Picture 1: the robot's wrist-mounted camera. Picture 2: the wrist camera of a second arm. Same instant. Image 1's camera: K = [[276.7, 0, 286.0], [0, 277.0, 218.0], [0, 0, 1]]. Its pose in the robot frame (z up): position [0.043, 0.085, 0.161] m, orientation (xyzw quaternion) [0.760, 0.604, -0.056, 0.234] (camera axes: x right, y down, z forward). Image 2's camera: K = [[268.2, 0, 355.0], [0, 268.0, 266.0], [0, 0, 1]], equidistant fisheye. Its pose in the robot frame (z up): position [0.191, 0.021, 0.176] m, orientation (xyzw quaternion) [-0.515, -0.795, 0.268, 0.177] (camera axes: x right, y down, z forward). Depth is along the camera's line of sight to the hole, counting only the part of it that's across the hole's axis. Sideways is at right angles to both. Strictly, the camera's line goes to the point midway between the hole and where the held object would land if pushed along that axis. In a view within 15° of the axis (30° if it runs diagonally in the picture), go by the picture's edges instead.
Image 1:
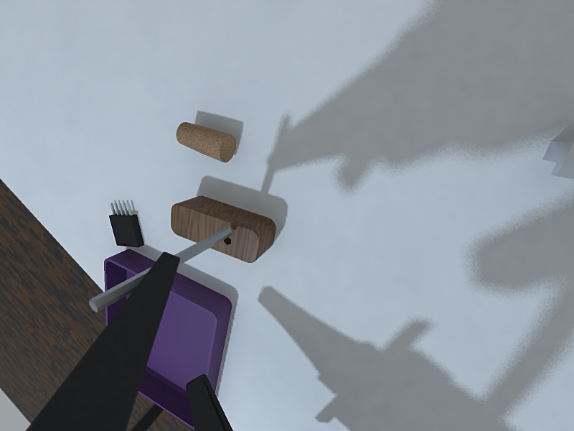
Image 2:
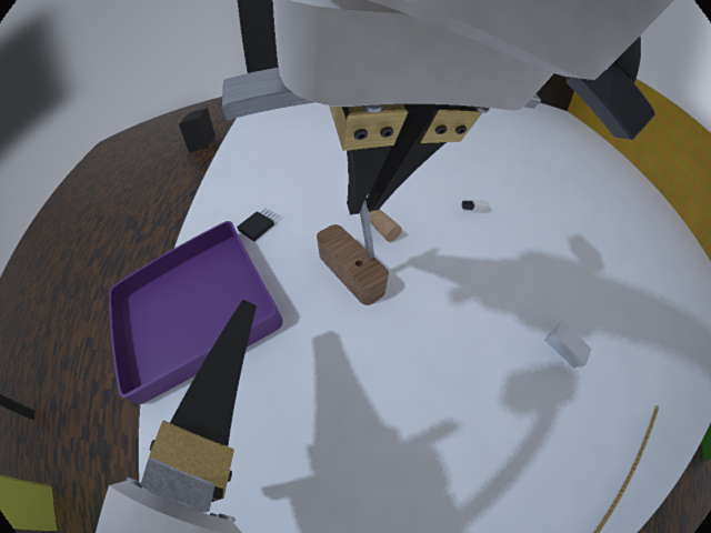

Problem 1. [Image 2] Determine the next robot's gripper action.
Swing the grasped object's rear end 9° to the right and 2° toward the viewer, pivoting on its leading end. Turn it 18° anticlockwise, as seen from its rear end. Move the grasped object 8 mm to the left and 4 mm toward the viewer. Then guide it straight in.
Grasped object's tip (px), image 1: [228, 231]
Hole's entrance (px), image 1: [227, 240]
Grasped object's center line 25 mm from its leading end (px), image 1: [197, 248]
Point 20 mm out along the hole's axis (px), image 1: [207, 253]
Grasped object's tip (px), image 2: [370, 256]
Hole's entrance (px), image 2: [358, 263]
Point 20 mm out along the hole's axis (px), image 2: [359, 244]
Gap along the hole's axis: 4 mm
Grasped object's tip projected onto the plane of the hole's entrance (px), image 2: [370, 259]
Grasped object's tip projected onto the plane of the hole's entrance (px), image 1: [232, 229]
